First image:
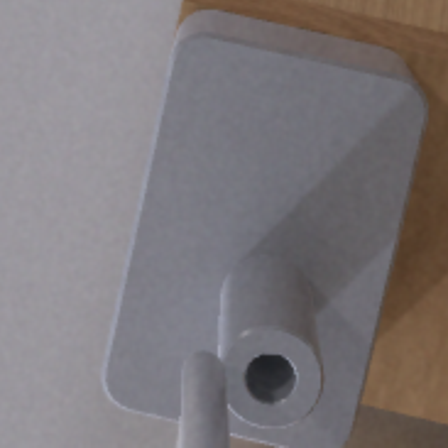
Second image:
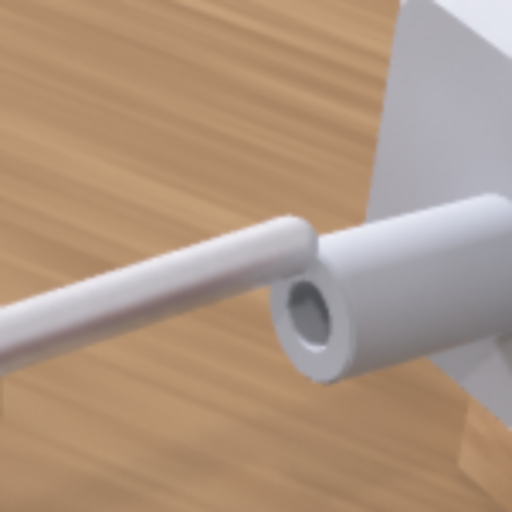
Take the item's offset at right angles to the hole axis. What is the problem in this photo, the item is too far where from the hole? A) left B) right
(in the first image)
A

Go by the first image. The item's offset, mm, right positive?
-8.7 mm

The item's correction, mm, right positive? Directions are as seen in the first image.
8.7 mm

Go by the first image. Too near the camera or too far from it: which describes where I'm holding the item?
Too near the camera.

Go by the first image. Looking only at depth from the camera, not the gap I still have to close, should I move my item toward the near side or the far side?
Toward the far side.

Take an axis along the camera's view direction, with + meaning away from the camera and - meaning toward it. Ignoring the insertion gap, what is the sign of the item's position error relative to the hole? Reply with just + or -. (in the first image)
-

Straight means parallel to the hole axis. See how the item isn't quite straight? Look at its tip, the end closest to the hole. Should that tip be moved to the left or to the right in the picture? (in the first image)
Right

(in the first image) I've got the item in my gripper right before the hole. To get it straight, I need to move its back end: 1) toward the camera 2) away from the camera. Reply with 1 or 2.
2

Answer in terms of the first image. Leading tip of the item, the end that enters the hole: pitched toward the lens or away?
Away

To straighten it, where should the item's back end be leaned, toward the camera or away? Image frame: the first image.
It should be leaned away from the camera.
